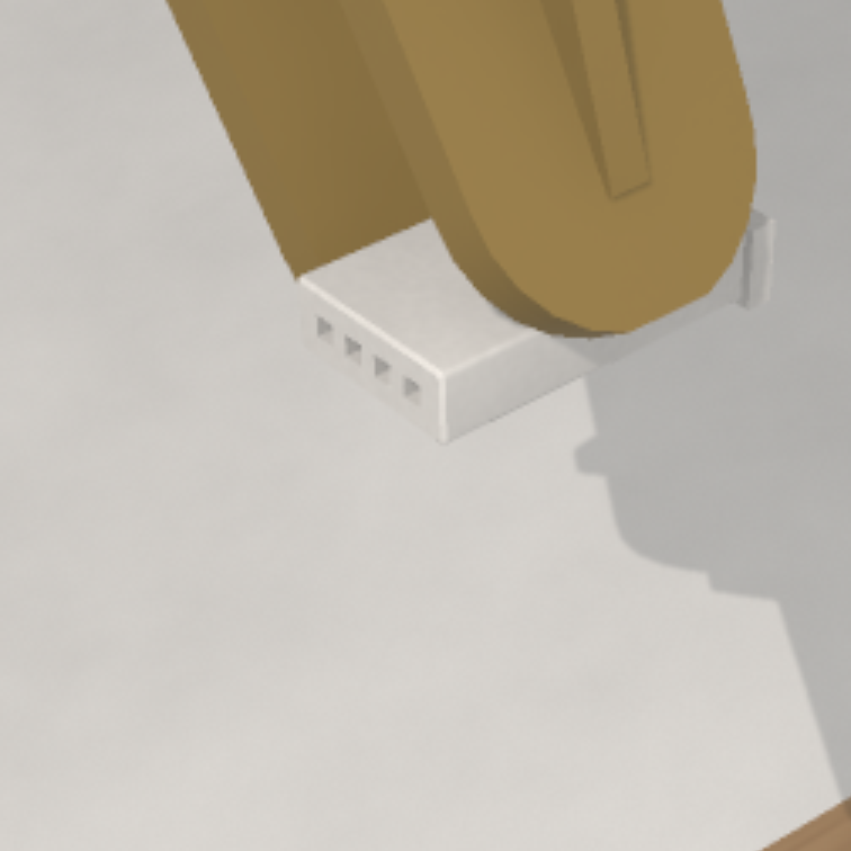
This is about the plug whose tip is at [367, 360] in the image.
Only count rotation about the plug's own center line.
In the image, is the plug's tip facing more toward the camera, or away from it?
toward
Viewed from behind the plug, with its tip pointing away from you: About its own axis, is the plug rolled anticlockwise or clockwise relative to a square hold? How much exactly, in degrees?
anticlockwise, 31 deg
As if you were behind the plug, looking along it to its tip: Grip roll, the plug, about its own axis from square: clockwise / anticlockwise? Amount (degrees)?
anticlockwise, 31 deg
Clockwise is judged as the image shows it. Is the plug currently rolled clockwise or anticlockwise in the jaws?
clockwise
